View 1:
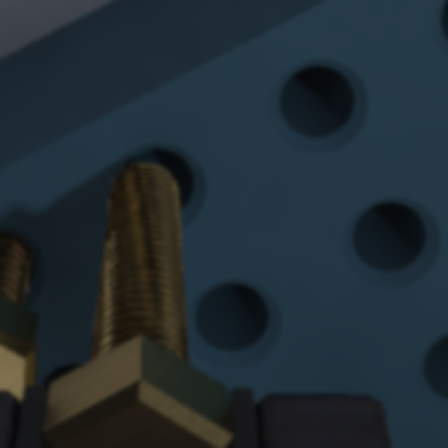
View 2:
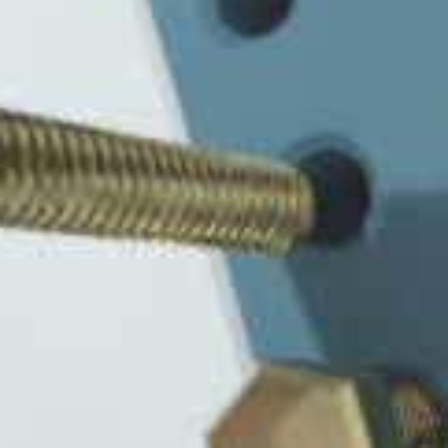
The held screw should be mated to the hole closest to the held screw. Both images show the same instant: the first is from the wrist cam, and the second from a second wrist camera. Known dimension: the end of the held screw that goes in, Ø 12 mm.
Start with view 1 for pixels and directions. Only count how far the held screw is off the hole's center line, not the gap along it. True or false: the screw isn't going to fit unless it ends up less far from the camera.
False
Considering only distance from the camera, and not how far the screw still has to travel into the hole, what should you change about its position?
Move it farther from the camera
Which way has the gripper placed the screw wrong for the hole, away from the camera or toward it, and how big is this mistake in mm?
Toward the camera, 2.6 mm.
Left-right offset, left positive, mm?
2.2 mm
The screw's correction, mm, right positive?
2.2 mm
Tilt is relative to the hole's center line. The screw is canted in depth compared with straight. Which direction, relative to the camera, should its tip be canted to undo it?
Toward the camera
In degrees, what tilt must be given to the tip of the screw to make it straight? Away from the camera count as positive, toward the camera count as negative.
-7.2°
